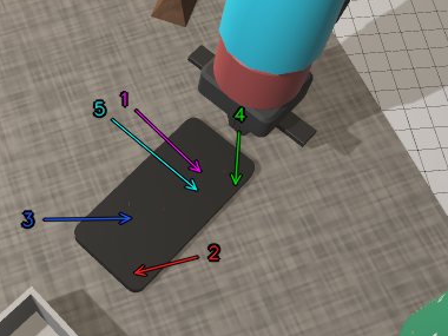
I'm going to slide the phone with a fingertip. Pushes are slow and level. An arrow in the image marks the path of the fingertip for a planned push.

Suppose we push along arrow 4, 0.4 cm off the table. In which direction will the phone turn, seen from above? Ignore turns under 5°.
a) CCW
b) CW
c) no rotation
b
